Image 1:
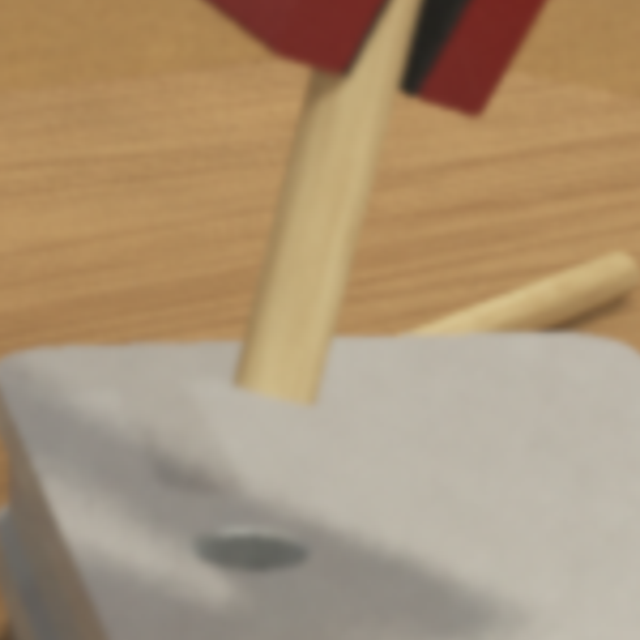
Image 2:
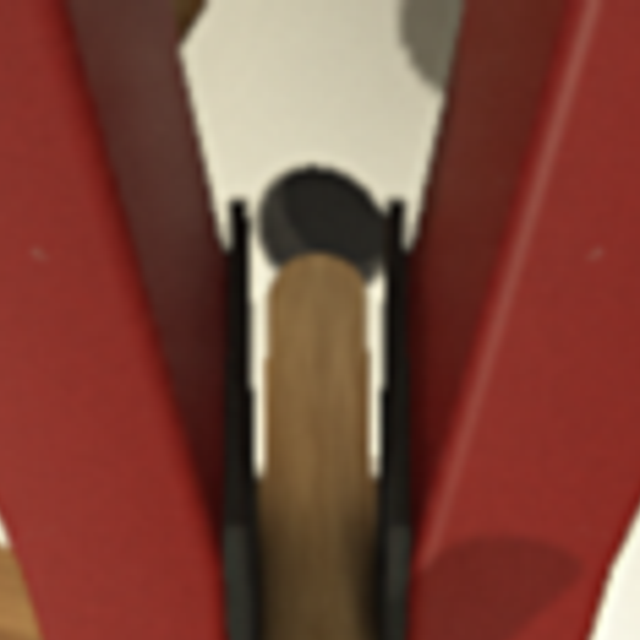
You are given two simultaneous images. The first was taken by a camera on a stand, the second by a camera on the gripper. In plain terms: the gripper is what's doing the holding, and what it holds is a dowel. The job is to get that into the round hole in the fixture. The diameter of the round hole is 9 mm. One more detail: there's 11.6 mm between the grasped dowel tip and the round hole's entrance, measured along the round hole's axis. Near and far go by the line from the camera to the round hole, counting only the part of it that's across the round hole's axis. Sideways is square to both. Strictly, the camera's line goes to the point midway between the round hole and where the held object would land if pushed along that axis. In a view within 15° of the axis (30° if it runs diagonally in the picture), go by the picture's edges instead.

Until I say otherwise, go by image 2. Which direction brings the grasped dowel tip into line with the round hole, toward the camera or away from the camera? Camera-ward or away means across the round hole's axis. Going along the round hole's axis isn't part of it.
Away
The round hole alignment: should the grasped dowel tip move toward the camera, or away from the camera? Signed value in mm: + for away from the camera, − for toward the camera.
2.9
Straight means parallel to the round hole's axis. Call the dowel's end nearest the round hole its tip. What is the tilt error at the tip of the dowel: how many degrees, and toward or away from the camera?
9° away from the camera
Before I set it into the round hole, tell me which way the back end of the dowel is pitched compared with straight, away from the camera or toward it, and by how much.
Toward the camera by 9°
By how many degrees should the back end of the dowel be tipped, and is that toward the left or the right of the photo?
15°, toward the left.
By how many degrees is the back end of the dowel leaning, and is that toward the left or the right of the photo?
15°, toward the right.
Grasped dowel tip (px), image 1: (273, 394)
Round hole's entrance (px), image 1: (250, 549)
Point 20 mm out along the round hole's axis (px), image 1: (261, 300)
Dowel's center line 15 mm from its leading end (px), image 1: (322, 204)
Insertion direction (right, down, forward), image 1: [-0.01, 0.91, 0.41]
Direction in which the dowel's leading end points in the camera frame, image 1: [-0.23, 0.95, 0.21]
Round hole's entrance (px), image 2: (322, 233)
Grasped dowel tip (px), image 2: (317, 304)
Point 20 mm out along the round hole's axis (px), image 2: (227, 382)
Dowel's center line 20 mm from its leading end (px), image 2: (317, 472)
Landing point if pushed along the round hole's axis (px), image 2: (369, 220)
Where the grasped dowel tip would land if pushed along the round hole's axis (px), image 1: (267, 535)
